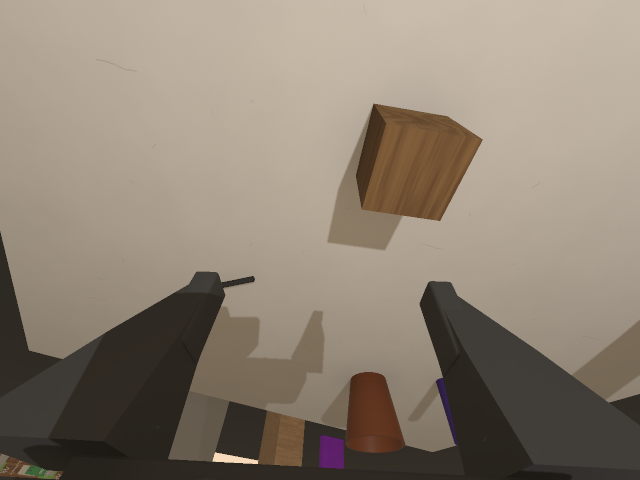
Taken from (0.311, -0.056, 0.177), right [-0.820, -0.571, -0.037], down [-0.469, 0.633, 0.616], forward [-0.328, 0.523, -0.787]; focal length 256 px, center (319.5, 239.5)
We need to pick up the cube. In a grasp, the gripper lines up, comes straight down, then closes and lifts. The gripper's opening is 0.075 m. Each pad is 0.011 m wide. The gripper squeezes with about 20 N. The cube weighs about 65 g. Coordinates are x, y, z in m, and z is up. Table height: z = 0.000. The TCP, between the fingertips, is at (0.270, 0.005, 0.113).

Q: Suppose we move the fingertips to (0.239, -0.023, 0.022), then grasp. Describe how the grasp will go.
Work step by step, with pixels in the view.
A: Open fingertips: (333, 172) and (452, 176)
Their height above the table: 0.022 m
Way in: clear.
The fingers overlap it by 0.025 m from their tips.
Width at the pads: 0.049 m
Once gripped, the pads press on it about 10° from head-on.
Weight: about 65 g
Center of mass: (406, 161), 0.010 m horizontally from the middle of where it's gripped
The pads can hold that.
Answer: It's held firmly, and lifts cleanly.
